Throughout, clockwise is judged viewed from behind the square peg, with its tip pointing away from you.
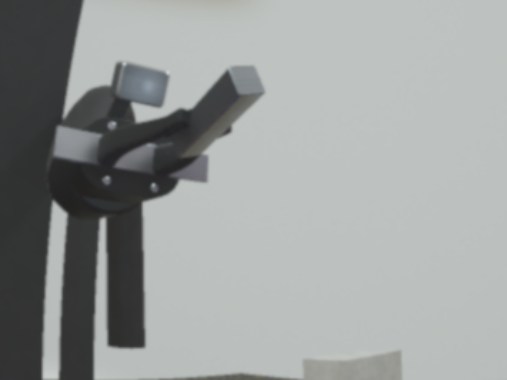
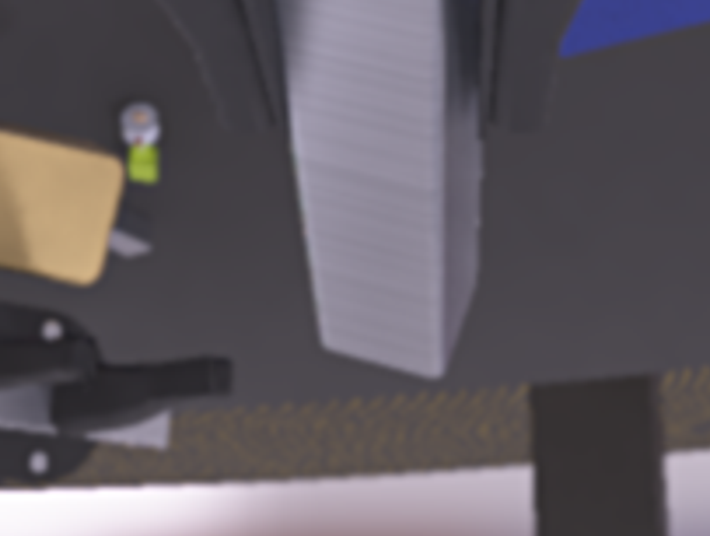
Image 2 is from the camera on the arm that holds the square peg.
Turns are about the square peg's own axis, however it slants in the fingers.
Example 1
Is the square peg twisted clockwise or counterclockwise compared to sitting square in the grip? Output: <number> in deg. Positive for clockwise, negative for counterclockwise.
17

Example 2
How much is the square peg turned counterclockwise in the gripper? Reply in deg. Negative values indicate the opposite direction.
-17
